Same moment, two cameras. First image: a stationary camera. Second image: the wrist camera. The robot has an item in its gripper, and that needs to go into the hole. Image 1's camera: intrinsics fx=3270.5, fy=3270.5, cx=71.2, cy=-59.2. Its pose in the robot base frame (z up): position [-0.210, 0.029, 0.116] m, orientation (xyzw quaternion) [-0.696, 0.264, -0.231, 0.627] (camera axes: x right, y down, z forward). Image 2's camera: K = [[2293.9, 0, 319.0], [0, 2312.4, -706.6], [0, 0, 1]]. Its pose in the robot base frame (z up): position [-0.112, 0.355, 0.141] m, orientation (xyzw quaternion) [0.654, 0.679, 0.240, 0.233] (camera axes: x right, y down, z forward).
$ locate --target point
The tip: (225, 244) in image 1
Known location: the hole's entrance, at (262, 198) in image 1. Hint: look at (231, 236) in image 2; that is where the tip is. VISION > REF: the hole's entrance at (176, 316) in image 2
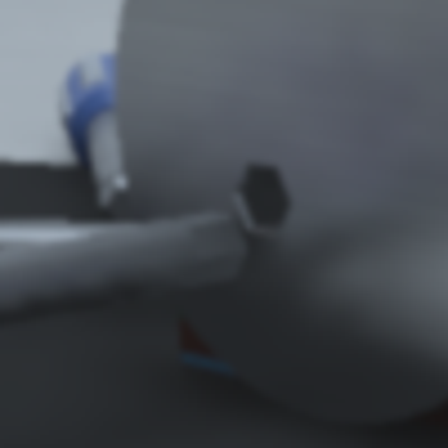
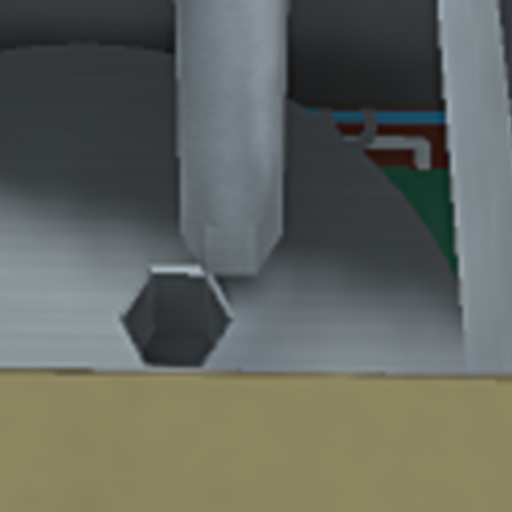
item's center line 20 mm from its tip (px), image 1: (120, 265)
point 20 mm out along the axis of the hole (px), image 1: (157, 218)
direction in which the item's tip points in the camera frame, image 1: [0.75, -0.08, 0.66]
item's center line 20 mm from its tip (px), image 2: (231, 122)
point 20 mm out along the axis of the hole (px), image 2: (173, 204)
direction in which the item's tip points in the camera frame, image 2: [-0.02, 0.78, 0.63]
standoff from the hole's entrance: 2.3 mm
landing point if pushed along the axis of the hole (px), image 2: (231, 248)
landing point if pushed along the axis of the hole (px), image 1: (237, 242)

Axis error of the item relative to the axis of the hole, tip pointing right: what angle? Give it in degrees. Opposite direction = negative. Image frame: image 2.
0

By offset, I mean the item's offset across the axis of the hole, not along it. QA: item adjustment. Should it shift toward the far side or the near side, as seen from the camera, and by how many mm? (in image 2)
Near side, 6.6 mm

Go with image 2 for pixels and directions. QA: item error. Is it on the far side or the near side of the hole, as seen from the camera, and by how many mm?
Far side, 6.6 mm

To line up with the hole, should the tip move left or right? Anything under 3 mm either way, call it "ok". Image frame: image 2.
left

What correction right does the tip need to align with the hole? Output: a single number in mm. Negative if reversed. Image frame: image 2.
-5.4
